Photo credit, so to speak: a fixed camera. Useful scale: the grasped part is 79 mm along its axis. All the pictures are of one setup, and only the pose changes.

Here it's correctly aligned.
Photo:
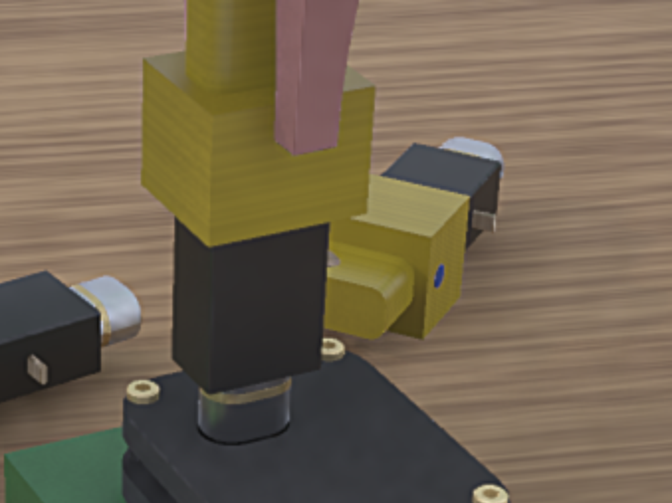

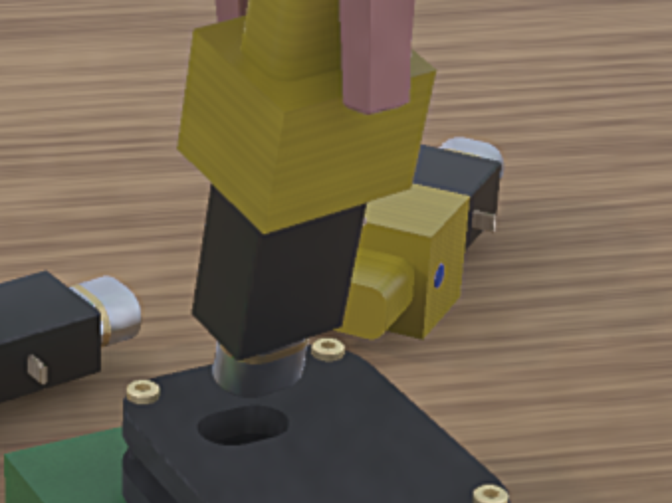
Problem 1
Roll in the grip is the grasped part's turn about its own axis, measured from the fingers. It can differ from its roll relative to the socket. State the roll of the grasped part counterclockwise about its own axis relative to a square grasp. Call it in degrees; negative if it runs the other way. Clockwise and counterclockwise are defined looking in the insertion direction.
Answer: 0

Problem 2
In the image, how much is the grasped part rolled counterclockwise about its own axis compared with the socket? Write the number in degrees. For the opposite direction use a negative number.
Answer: 8
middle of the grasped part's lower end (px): (257, 373)
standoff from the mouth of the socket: 0.9 cm

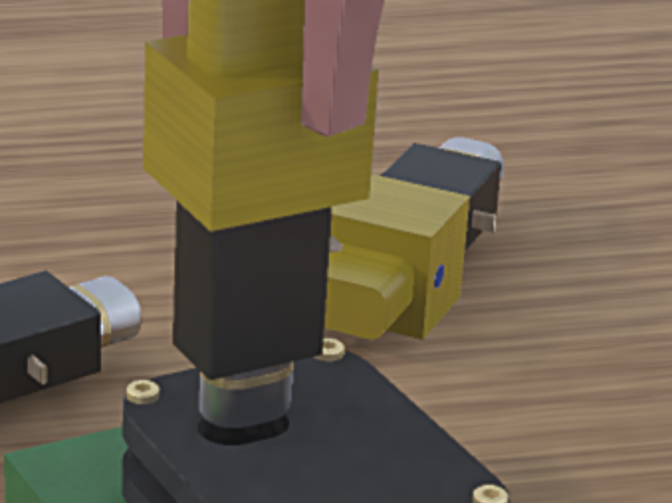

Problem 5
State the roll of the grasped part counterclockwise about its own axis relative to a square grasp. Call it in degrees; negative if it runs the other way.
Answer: -14

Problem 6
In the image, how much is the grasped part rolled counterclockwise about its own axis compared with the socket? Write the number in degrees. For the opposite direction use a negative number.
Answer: 0
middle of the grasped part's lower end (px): (244, 408)
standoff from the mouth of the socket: 0.3 cm

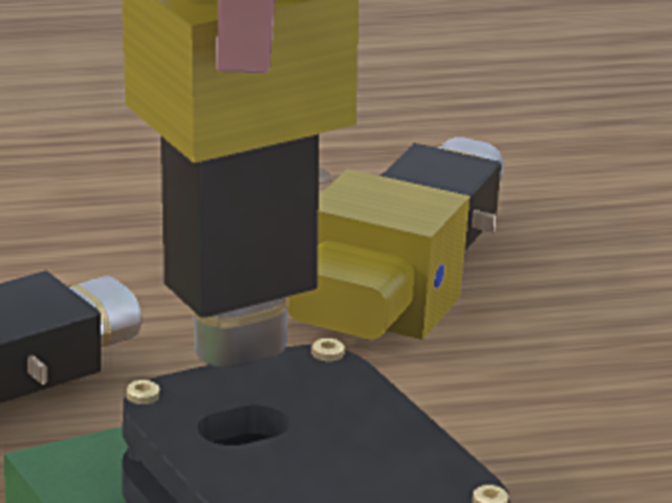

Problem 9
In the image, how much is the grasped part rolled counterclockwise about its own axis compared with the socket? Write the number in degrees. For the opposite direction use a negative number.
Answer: 0
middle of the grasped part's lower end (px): (240, 348)
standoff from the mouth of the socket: 1.6 cm
